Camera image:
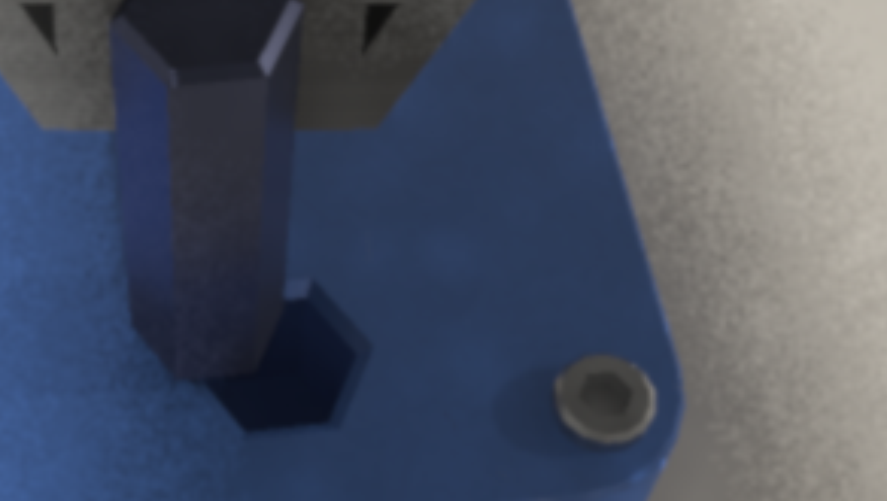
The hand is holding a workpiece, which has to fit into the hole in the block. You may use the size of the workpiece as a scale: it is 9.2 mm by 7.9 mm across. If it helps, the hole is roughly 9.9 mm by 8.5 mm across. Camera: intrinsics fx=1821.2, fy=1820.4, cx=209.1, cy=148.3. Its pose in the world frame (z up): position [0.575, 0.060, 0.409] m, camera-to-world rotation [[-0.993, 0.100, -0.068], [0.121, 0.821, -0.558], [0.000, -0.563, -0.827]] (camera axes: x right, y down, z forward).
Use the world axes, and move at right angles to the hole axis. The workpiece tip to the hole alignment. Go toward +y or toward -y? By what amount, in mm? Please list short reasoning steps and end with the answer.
Move to the right ≈ 4.2 mm, along [-0.99, 0.16, 0.00]
Move further from the camera ≈ -2.1 mm, along [-0.16, -0.99, 0.00]
y: 4.2 × 0.16 + -2.1 × -0.99 = 2.8 mm
Answer: 2.8 mm +y
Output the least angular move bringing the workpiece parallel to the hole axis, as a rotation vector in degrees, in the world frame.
[0, 0, 0]
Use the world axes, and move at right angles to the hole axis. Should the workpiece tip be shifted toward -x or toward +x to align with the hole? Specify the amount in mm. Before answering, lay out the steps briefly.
Move to the right ≈ 4.2 mm, along [-0.99, 0.16, 0.00]
Move further from the camera ≈ -2.1 mm, along [-0.16, -0.99, 0.00]
x: 4.2 × -0.99 + -2.1 × -0.16 = -3.8 mm
Answer: 3.8 mm -x
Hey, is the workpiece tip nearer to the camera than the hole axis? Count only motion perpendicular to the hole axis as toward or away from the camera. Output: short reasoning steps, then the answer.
Leading end at (207, 321), hole at (276, 356)
Gap along the axis ≈ 0.1 mm
Pushed straight in, it lands at (207, 322)
Its miss has a component of 31.8 px further from the camera
Scale that way ≈ 14.83 px/mm
Offset = 31.8 / 14.83 = 2.1 mm
Answer: no
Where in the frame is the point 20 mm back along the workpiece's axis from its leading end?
(206, 131)
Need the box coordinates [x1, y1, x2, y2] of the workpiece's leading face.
[145, 270, 269, 375]
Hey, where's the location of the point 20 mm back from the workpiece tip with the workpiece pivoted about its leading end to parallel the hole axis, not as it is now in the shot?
(206, 131)
